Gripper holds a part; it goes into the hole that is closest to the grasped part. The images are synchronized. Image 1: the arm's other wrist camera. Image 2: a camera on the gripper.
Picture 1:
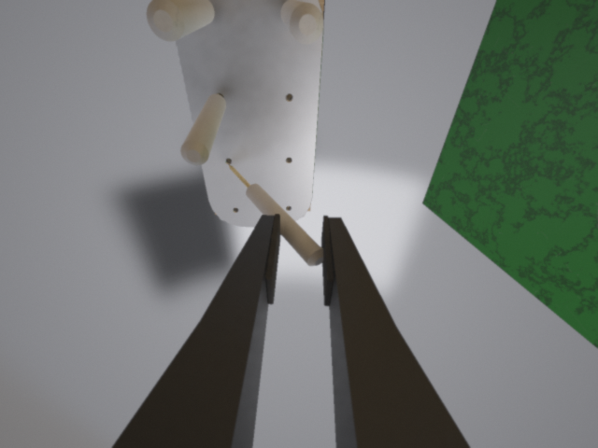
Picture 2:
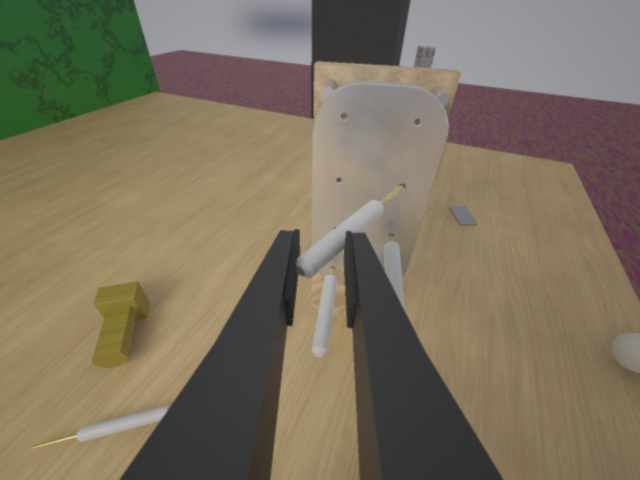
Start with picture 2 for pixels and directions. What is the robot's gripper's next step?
Swing the part's back end 27 deg to the right and 12 deg away from the viewer, pivoting on its leading end. Shift the part 0.12 cm away from the viewer. Then guide it straight in.
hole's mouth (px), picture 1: (228, 161)
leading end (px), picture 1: (228, 164)
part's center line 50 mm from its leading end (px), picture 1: (283, 222)
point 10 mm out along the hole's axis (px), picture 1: (226, 171)
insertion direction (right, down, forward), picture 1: [-0.09, -0.63, 0.77]
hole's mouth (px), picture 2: (402, 186)
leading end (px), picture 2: (403, 185)
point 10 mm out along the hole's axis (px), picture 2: (403, 198)
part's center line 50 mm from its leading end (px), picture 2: (342, 236)
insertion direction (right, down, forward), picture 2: [0.14, -0.64, 0.76]
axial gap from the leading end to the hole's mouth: 0.14 cm
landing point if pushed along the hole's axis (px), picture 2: (402, 184)
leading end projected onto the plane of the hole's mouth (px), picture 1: (229, 163)
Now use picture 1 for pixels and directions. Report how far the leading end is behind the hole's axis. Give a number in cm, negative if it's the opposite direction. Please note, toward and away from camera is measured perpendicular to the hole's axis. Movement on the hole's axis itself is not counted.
0.11
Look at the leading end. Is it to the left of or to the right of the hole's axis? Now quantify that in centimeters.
right, 0.05 cm
